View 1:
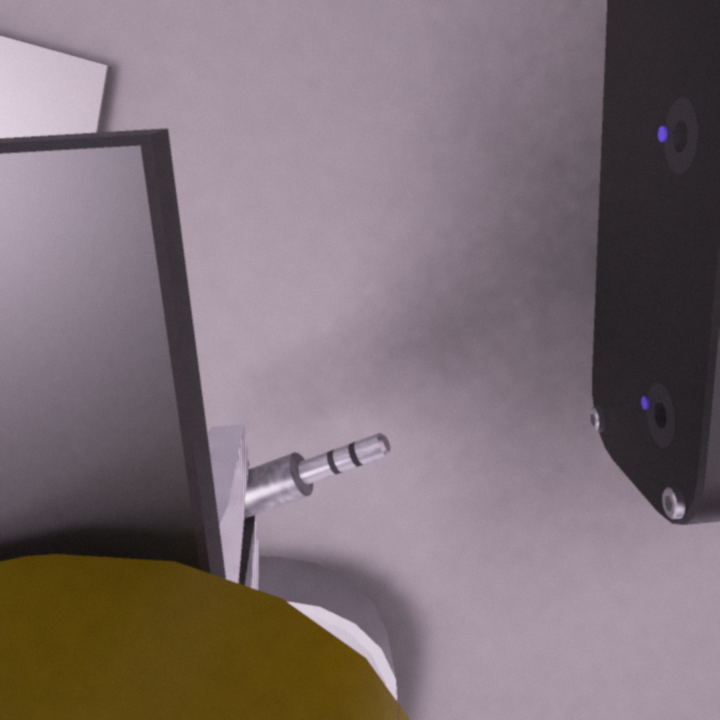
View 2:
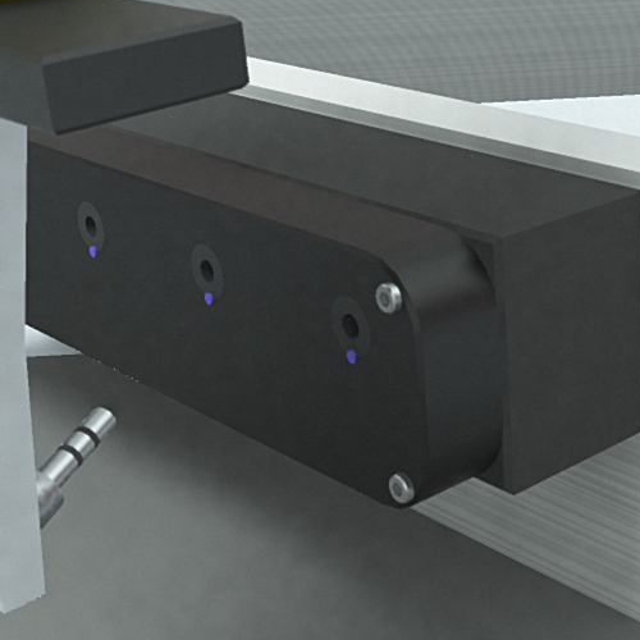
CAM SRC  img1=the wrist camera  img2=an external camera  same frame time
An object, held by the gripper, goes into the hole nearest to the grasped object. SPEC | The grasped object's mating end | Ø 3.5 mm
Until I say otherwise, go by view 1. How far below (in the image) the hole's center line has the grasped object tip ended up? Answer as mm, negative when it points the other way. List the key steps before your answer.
Leading end at (386, 443), hole at (660, 415)
Gap along the axis ≈ 39.7 mm
Pushed straight in, it lands at (659, 418)
Its miss has a component of 3.8 px down in the image
Scale that way ≈ 6.99 px/mm
Offset = 3.8 / 6.99 = 0.5 mm
So: +0.5
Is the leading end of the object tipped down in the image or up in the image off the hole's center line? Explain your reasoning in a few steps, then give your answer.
Leading end at (386, 443)
20 mm back along its center line: (266, 486)
If it were straight, that would be at (243, 456)
The difference has a component of 33.7 px down in the image
At about 7.01 px/mm, that's 33.7 / 7.01 = 4.8 mm
Its tail end leans asin(4.8 / 20) = 14° that way, so its leading end points up in the image
So: up
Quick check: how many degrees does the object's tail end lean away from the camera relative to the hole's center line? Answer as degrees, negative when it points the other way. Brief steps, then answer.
If it were straight, the object would be seen about 85° from end-on
It's seen about 109° from end-on
Its tail end leans 109 - 85 = 24° away from the camera, so its leading end points towards the camera
So: +24
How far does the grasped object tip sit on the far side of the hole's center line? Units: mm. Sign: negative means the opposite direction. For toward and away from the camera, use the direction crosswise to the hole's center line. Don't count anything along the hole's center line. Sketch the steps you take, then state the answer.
View 1: leading end at (386, 443), hole at (660, 415)
View 2: leading end at (106, 415), hole at (350, 326)
Let g be the gap along the axis, d the offset away from view 1's camera, and s the offset downward in view 1
s ≈ 0.5 mm
In view 1 it looks 36.6 mm out along the axis: 0.92 g + 0.4 d = 36.6
In view 2 it looks 0.4 mm across the axis (down is positive): 1.0 d + 0.01 s = 0.4
Solving: g = 39.6 mm, d = 0.4 mm
So: +0.4
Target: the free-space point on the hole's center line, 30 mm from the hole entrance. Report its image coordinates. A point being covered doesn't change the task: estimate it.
(454, 433)
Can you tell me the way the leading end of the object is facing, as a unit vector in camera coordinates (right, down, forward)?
[0.88, -0.35, -0.32]
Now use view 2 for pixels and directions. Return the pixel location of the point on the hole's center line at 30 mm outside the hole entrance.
(170, 389)
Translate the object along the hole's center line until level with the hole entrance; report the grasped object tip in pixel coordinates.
(353, 328)
